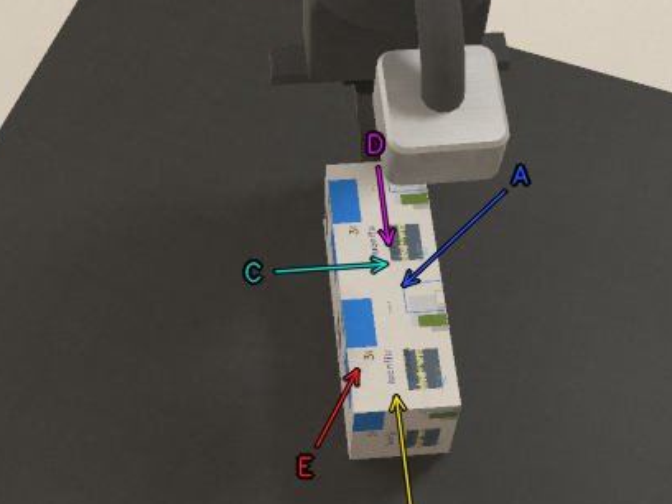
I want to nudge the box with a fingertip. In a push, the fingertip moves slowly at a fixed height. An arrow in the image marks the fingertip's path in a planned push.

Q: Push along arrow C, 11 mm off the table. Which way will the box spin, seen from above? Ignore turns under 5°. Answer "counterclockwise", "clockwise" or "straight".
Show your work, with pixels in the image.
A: The push goes from (275, 271) to (385, 264).
In the image, it goes mostly right.
The center of mass is at (386, 306). Projected to the push's height, it's at (384, 319).
The push's line passes above the center of mass.
Pushing right, above the center of mass, turns it clockwise.
Answer: clockwise
